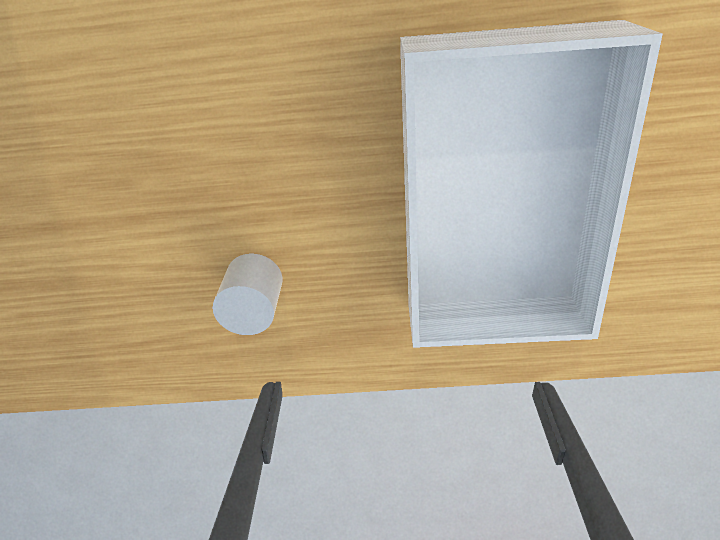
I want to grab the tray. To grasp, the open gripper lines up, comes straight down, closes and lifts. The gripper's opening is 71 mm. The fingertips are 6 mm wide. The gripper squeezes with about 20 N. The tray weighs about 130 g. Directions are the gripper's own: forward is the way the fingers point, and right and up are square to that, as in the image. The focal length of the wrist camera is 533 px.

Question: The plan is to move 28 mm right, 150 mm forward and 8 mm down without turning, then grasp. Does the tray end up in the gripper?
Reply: Yes.
